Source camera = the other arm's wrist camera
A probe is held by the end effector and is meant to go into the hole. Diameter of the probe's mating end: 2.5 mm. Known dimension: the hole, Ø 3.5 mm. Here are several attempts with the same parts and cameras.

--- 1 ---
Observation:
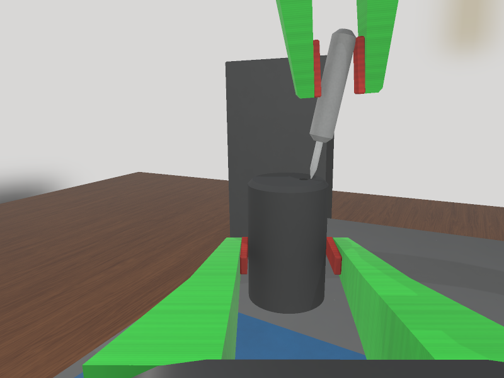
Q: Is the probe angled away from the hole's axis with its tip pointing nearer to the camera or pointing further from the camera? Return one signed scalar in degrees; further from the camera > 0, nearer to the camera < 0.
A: -3
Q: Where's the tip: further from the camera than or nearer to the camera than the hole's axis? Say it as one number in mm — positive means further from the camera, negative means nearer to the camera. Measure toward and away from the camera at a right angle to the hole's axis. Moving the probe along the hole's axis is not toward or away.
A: 0
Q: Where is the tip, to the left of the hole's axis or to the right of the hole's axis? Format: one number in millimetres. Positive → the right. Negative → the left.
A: 3
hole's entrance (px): [303, 179]
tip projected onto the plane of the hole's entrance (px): [311, 179]

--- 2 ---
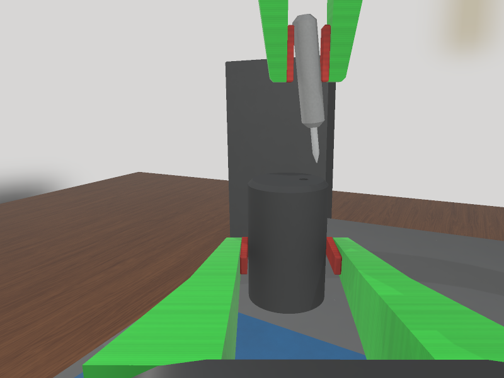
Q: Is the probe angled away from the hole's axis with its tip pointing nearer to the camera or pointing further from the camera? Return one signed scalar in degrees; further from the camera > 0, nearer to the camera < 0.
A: 6
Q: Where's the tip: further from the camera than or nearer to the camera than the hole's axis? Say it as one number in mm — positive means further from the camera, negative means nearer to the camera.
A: 8
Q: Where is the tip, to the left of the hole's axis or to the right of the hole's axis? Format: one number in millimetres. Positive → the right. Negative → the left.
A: 5
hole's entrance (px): [303, 179]
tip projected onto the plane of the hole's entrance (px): [316, 175]

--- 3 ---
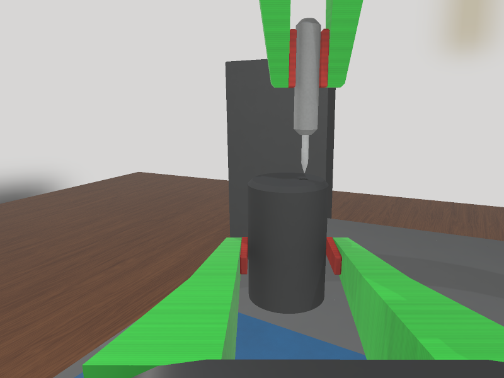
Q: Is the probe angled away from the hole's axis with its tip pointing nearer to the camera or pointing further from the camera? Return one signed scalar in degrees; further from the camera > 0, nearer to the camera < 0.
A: 0
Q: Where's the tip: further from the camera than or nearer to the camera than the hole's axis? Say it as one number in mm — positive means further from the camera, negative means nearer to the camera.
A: 0
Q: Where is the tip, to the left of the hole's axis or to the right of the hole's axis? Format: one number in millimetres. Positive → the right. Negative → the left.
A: 0
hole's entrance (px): [303, 179]
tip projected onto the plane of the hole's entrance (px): [304, 179]

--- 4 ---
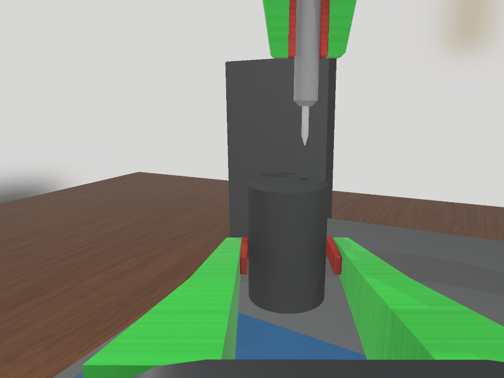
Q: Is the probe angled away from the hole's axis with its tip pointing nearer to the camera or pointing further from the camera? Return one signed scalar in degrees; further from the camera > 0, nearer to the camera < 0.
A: 0
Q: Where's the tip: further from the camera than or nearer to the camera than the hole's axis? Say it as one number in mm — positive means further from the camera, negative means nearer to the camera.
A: 0
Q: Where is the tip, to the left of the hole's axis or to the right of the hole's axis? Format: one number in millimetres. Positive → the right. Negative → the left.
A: 0
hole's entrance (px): [303, 179]
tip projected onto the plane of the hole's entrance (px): [303, 179]

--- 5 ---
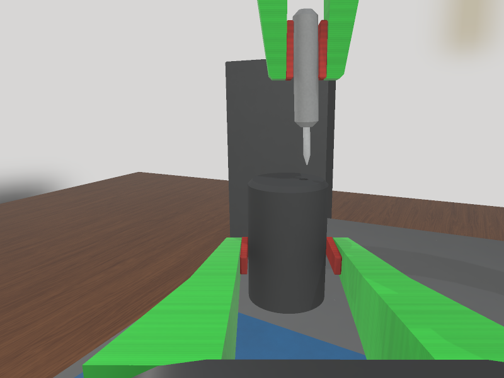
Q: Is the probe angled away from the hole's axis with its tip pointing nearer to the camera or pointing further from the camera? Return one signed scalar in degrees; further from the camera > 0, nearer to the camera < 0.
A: 2
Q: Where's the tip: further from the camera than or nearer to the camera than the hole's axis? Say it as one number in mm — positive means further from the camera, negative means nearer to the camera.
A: 0
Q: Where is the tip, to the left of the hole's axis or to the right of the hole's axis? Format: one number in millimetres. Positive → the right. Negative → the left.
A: 1
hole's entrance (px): [303, 179]
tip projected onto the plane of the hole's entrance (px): [306, 179]

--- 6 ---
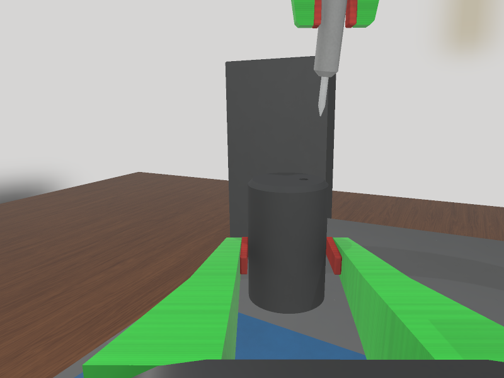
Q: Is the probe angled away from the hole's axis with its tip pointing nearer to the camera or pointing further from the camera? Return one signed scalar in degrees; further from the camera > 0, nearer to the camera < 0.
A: 8
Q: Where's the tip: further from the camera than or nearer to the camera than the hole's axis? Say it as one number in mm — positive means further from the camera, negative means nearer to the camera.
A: 4
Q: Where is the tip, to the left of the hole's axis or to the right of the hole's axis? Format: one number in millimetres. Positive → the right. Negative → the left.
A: 5
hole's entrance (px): [303, 179]
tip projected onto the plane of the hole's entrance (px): [318, 177]

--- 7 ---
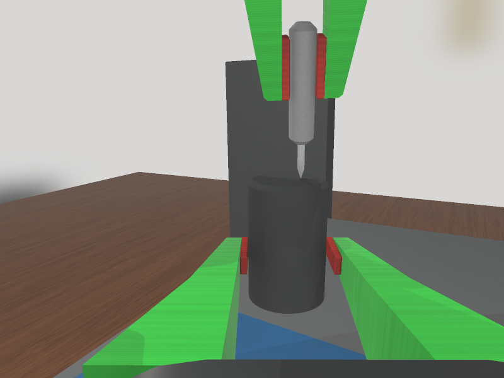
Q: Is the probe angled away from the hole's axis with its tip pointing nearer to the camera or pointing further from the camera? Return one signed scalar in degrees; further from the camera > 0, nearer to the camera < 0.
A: 18
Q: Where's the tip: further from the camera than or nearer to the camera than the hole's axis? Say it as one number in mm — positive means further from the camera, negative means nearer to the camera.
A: -2
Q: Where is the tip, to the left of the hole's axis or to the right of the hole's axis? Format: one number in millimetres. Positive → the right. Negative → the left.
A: -1
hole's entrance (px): [303, 179]
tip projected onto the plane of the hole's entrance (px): [300, 180]

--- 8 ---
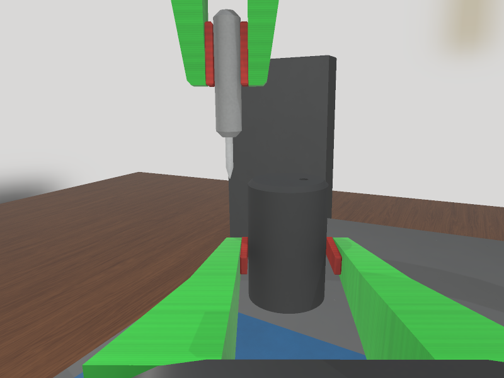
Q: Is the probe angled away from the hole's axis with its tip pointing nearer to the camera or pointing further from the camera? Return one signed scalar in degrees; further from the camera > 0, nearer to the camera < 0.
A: 0
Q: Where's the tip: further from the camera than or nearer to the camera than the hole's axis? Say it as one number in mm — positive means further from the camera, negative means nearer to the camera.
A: -13
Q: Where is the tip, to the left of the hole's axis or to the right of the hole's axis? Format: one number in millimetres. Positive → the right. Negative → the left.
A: -26
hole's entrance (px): [303, 179]
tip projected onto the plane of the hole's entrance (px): [229, 186]
